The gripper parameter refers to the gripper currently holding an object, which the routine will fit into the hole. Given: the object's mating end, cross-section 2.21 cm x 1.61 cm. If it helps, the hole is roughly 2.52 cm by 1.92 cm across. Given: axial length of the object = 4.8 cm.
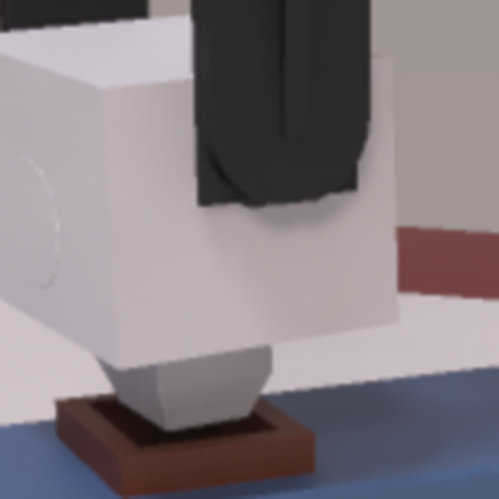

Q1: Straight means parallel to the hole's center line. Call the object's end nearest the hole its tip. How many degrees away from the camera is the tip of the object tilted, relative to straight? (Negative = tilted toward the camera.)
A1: 2.0°
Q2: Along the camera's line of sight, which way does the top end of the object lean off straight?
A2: Toward the camera
